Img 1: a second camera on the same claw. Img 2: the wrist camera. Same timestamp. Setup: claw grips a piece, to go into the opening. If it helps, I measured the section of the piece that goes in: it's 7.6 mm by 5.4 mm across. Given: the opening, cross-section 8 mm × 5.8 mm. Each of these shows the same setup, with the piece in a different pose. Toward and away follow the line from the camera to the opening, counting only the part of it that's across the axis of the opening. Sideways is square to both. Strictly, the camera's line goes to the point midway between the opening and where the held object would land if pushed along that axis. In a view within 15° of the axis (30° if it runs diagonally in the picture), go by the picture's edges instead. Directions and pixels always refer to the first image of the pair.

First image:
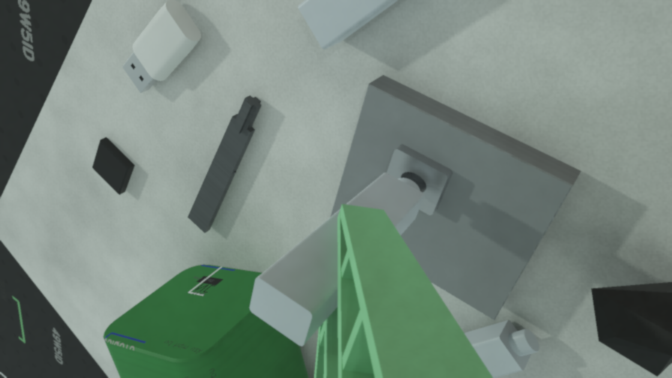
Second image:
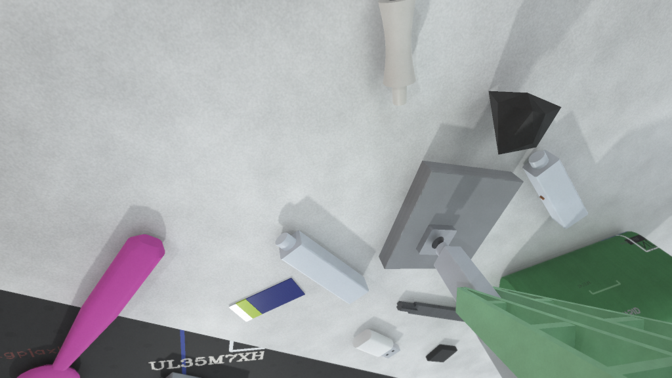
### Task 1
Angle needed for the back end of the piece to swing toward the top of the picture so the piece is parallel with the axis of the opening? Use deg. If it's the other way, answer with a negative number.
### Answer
0
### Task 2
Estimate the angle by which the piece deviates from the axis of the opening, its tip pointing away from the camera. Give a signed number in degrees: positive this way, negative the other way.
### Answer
0
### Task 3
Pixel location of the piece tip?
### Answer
(408, 187)

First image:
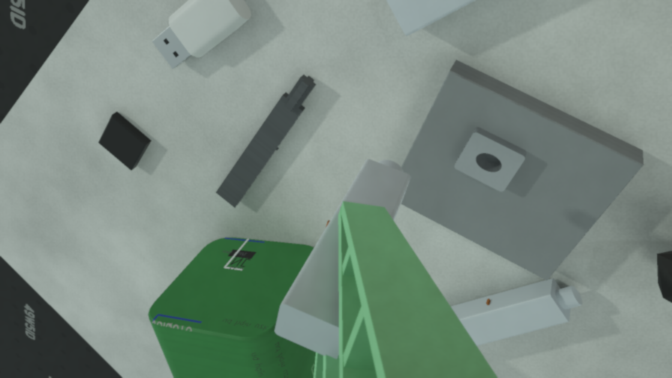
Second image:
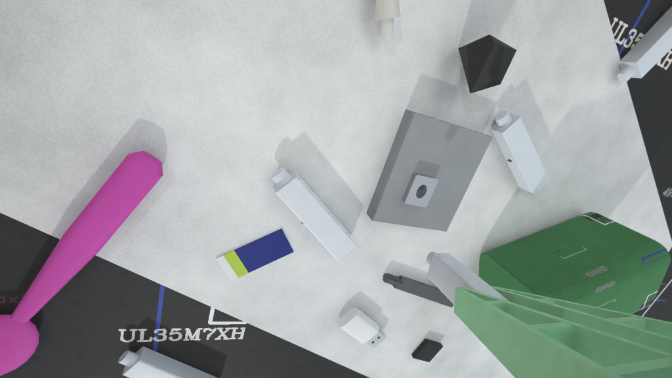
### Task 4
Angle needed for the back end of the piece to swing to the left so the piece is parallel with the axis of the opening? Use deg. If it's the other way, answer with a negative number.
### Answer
+3
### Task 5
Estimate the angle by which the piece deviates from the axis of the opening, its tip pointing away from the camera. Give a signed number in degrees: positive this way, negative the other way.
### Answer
-3
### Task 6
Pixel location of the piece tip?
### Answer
(390, 168)

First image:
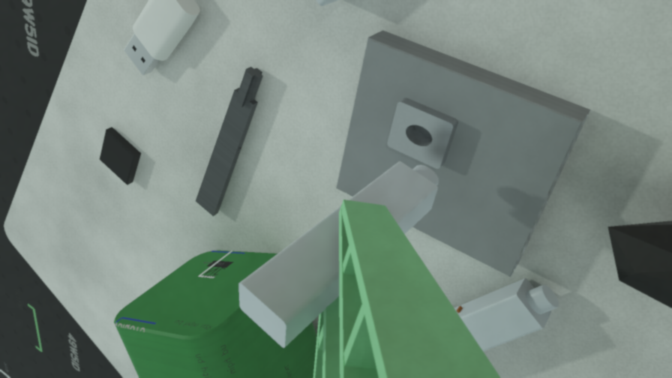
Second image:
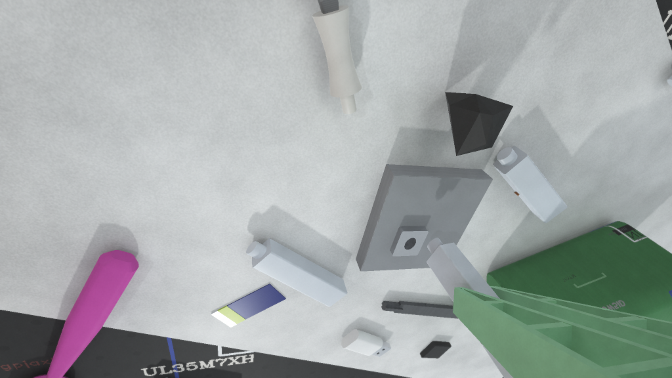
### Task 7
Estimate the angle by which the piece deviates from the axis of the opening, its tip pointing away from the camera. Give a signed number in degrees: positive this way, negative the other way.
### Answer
-14
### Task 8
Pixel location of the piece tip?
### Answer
(427, 174)

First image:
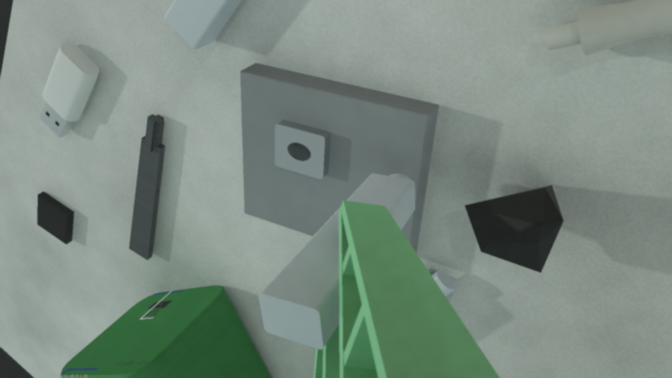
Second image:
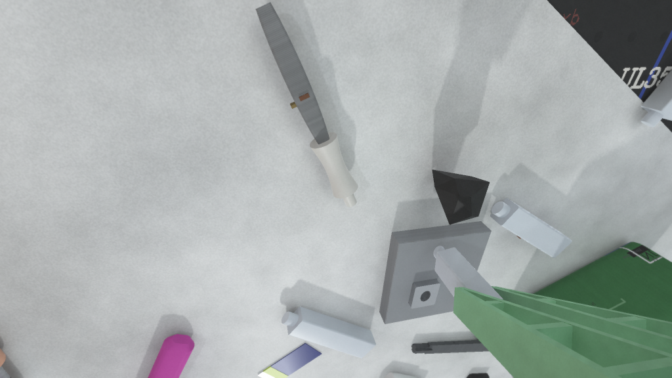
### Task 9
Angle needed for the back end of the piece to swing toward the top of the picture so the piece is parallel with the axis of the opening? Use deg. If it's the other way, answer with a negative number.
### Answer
+1
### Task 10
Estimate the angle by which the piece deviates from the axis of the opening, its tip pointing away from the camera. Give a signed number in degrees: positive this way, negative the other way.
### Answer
-2
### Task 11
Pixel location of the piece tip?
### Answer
(400, 182)

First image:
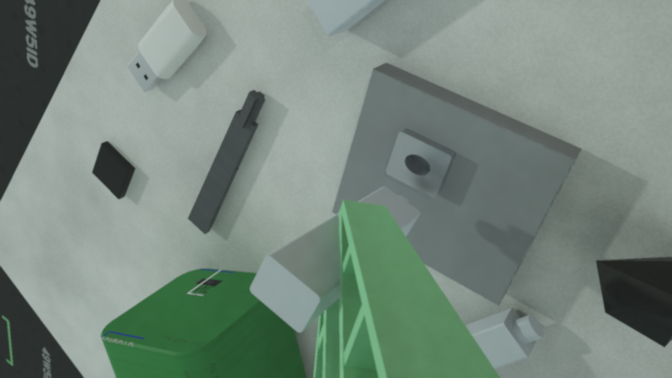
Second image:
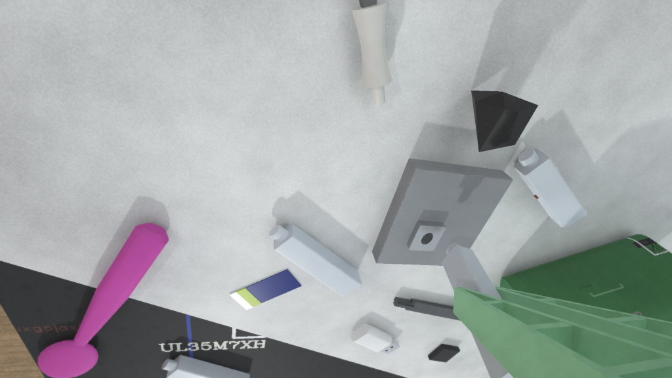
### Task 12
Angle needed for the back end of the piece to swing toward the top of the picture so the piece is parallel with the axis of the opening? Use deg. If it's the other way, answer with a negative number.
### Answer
-3
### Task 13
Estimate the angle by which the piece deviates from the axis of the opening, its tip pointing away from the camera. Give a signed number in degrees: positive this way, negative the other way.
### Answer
+6
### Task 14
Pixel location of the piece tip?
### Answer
(402, 205)

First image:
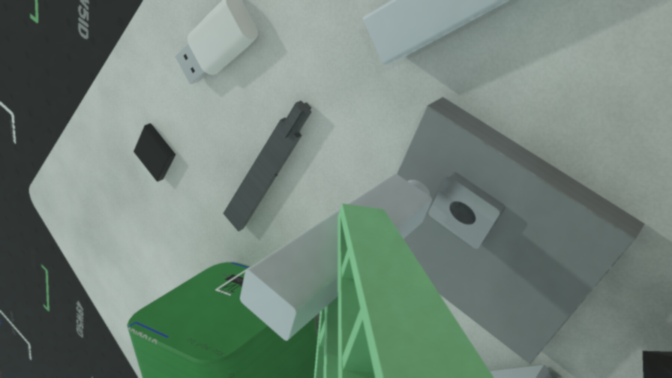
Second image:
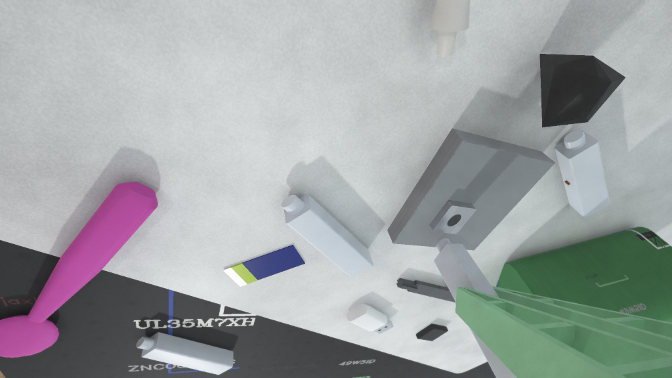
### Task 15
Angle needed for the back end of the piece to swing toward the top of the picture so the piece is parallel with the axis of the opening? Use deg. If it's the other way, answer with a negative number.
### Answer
+1
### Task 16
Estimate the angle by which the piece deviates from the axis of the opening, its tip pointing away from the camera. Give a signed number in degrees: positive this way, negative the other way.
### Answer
-2
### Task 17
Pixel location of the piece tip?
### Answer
(418, 189)
